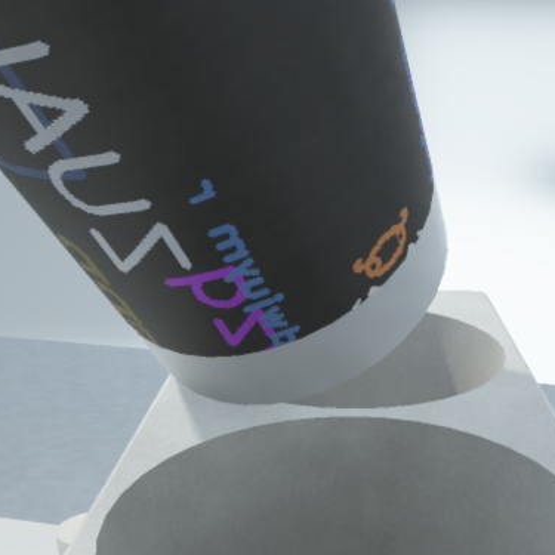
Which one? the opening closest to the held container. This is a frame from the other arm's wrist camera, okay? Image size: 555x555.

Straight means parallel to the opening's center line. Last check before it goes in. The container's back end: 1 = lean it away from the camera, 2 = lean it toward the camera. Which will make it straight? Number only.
1
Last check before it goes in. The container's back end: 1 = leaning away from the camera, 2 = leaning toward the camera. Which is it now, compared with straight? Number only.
2
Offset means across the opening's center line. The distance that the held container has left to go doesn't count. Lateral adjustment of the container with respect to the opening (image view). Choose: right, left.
Right
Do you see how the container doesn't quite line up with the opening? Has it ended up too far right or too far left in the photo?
It's ended up too far left.
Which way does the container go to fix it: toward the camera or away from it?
Away from the camera, 9 mm.
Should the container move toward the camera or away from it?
away
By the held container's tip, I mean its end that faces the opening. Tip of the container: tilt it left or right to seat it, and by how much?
Left by 18°
